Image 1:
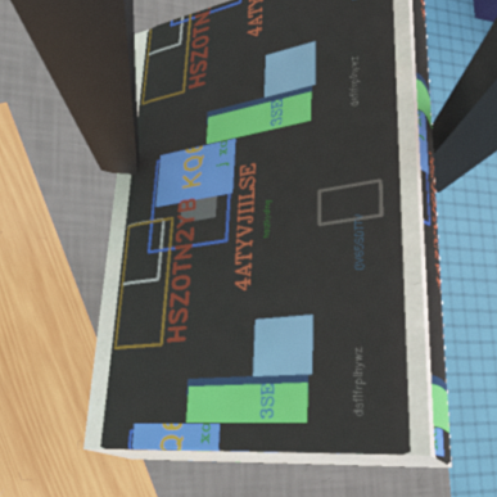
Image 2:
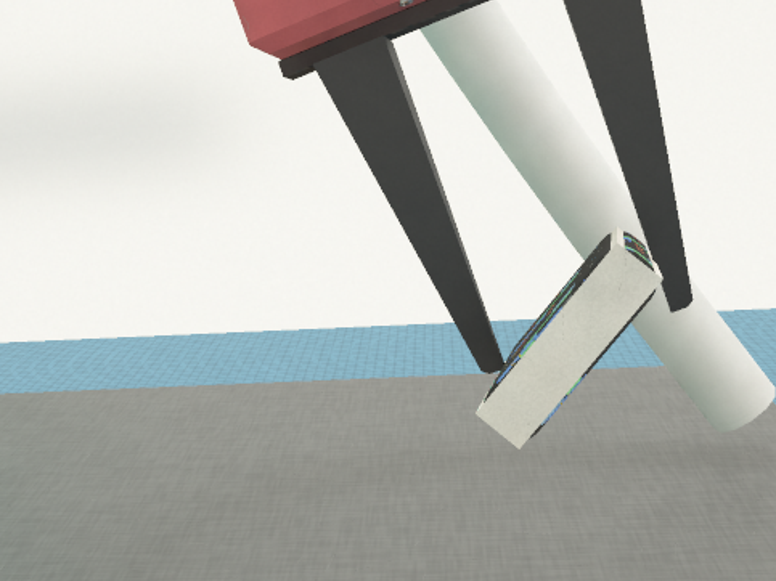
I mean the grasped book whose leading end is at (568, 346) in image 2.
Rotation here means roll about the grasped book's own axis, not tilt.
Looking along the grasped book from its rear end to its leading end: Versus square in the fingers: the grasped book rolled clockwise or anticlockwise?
clockwise
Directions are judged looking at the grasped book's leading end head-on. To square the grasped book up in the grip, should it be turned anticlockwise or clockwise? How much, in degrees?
31.8 degrees clockwise
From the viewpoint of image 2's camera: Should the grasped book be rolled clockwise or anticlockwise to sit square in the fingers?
clockwise
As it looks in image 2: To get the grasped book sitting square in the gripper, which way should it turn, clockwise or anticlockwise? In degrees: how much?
31.8 degrees clockwise
